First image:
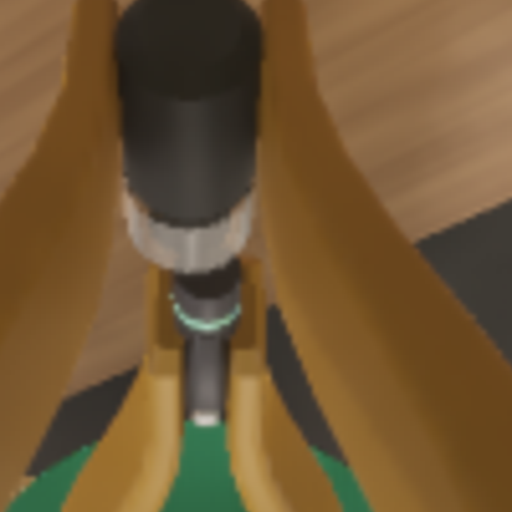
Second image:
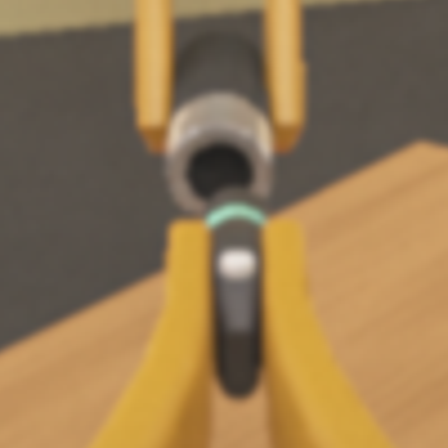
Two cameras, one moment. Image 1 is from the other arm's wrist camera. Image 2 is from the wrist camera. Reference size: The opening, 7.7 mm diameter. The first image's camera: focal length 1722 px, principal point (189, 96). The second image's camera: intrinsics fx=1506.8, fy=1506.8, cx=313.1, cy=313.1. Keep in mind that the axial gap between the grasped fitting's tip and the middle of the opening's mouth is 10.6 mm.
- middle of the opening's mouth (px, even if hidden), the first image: (189, 218)
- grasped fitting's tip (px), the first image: (207, 270)
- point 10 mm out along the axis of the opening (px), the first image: (189, 266)
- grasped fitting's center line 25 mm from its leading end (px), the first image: (205, 371)
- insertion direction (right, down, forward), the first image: [0.00, -0.54, -0.84]
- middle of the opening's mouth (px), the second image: (219, 174)
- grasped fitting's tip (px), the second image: (236, 216)
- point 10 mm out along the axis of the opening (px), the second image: (219, 214)
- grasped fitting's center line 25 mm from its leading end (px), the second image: (238, 341)
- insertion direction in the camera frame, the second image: [-0.05, -0.50, 0.86]
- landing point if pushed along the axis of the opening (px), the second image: (236, 173)
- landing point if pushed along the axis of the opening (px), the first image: (208, 219)

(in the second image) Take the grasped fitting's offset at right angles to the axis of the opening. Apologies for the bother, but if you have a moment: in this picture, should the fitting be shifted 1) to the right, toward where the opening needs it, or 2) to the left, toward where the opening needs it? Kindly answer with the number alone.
2

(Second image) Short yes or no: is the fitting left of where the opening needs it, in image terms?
No

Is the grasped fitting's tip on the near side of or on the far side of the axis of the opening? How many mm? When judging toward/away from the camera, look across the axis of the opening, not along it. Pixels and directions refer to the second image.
near side, 0.1 mm

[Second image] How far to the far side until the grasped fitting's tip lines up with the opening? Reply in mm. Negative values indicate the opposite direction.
0.1
